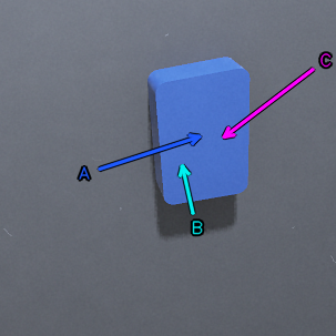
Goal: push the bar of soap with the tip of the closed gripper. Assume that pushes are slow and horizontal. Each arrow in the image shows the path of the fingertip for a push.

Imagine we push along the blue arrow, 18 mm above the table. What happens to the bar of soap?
It slides along with almost no turn.
